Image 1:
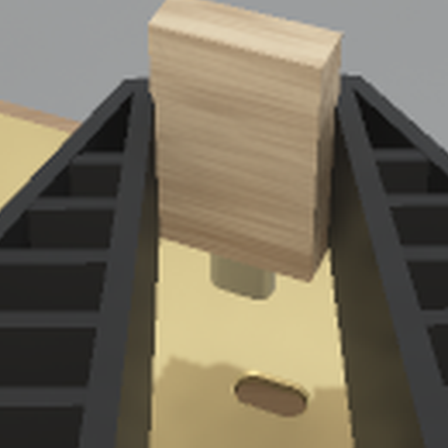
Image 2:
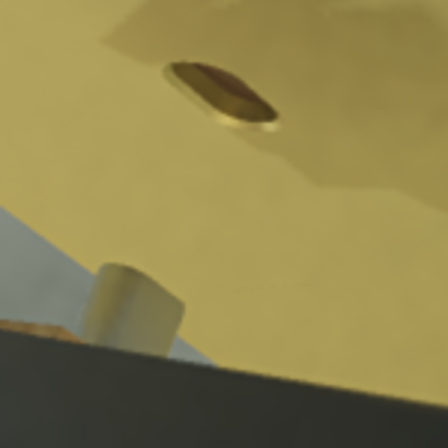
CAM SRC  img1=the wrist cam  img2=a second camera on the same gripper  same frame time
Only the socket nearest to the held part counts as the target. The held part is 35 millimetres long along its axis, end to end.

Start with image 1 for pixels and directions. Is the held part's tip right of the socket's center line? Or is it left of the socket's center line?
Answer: left
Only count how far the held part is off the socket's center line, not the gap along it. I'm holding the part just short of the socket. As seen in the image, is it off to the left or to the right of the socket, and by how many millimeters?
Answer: To the left, 3.2 mm
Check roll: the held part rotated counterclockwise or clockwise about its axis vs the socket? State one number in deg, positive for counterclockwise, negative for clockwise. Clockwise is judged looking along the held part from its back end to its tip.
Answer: 0
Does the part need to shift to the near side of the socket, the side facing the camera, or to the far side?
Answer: near
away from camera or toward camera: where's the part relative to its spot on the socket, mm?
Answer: away from camera, 6.2 mm
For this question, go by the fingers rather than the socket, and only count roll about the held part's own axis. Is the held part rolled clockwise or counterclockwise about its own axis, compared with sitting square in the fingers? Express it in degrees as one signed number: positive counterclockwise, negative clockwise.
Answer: -23
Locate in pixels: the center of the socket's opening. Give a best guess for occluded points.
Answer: [270, 393]
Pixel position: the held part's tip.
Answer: [242, 284]
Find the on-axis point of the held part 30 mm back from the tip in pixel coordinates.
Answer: [243, 67]
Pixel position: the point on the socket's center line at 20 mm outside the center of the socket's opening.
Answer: [273, 266]
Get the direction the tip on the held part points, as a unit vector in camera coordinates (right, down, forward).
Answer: [0.04, 0.73, 0.68]
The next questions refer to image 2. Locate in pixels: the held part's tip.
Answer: [143, 286]
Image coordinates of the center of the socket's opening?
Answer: [223, 97]
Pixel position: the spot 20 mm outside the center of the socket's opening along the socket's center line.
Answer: [102, 397]
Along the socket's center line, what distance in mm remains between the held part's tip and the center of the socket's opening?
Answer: 10.6 mm
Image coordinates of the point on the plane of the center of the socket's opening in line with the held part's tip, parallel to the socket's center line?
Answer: [203, 137]
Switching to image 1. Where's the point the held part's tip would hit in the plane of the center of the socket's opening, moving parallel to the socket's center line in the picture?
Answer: [242, 349]
